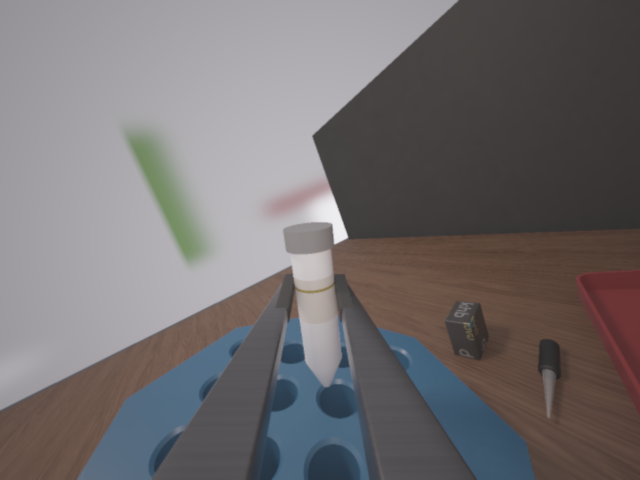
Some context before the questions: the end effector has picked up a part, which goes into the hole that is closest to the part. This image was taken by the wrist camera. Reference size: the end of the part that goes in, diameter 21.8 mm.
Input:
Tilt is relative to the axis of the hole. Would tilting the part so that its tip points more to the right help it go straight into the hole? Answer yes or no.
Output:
no

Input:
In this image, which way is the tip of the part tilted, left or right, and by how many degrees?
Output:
Right, 4 degrees

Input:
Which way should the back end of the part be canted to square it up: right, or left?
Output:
It should be canted right.

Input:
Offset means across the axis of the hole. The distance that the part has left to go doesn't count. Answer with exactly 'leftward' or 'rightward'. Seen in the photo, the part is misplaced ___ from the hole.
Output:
leftward

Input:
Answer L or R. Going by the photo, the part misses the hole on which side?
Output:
L
